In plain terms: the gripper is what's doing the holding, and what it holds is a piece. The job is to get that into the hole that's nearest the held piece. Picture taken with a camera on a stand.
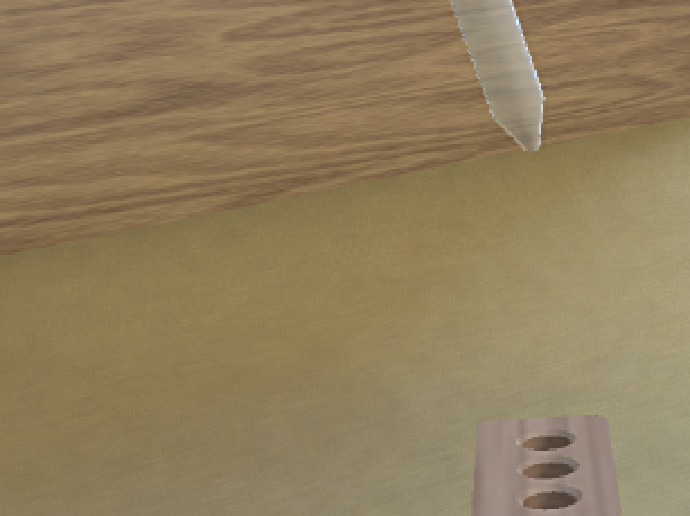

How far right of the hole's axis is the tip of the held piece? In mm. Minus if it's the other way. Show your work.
Tip at (532, 148), hole at (547, 467)
Gap along the axis ≈ 63.4 mm
Pushed straight in, it lands at (552, 471)
Its miss has a component of 3.8 px right
Scale that way ≈ 4.93 px/mm
Offset = 3.8 / 4.93 = 0.8 mm
So: 0.8

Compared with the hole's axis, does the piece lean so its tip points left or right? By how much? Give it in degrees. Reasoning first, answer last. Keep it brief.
Tip at (532, 148)
20 mm back along its center line: (498, 50)
If it were straight, that would be at (526, 32)
The difference has a component of 28.7 px left
At about 5.67 px/mm, that's 28.7 / 5.67 = 5.1 mm
Its top leans asin(5.1 / 20) = 15° that way, so its tip points right
So: 15 degrees right

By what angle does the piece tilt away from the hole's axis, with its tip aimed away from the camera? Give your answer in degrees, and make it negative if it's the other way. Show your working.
If it were straight, the piece would be seen about 80° from end-on
It's seen about 61° from end-on
Its top leans 80 - 61 = 19° toward the camera, so its tip points away from the camera
So: 19

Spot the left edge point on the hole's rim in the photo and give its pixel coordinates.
(522, 468)

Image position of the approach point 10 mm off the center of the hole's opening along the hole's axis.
(545, 420)
